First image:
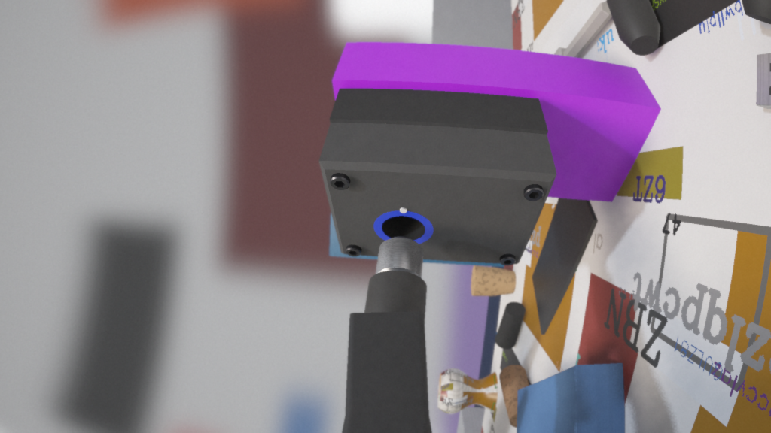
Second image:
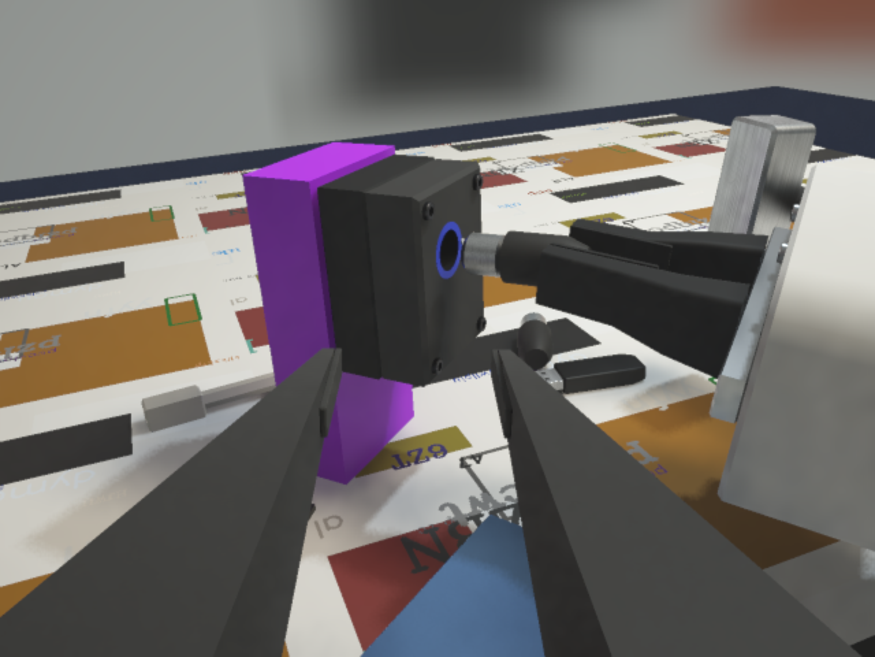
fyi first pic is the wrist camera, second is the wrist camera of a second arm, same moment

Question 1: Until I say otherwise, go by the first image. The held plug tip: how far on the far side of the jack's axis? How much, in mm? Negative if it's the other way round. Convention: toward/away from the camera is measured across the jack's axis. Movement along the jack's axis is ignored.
0

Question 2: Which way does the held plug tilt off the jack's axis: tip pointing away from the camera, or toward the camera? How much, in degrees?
Away, 3.4°

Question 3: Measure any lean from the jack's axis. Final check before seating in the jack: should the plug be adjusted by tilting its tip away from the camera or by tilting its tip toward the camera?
It should be adjusted by tilting its tip 3.4° toward the camera.
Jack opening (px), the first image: (403, 229)
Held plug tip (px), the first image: (401, 245)
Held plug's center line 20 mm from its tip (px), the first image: (395, 305)
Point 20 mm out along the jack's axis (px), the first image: (397, 287)
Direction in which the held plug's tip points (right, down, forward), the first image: [0.11, -0.76, 0.64]
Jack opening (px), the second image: (449, 250)
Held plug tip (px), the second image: (466, 252)
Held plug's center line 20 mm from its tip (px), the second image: (526, 258)
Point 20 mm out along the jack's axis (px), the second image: (507, 257)
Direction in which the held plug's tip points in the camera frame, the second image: [-0.91, -0.13, 0.39]
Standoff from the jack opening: 6 mm
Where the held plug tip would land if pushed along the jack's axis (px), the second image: (449, 250)
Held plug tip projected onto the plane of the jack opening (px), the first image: (403, 229)
